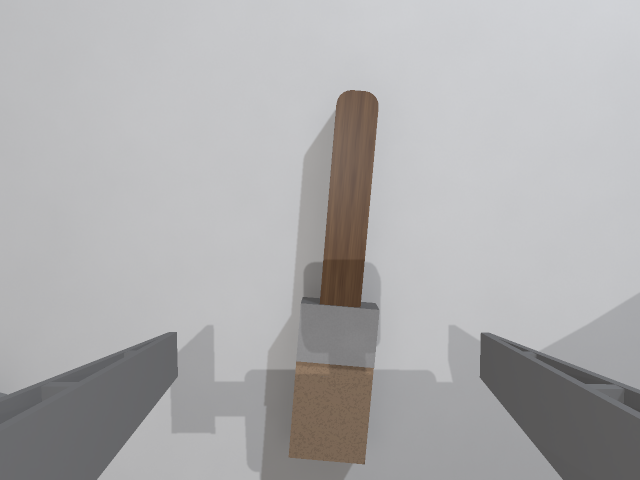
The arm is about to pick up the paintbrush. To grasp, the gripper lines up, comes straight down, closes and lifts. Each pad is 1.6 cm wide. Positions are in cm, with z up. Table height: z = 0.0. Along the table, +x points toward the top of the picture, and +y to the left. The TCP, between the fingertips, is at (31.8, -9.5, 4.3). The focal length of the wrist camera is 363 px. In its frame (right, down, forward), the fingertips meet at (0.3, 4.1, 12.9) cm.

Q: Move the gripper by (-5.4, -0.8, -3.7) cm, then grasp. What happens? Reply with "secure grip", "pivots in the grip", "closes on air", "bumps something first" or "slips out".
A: secure grip
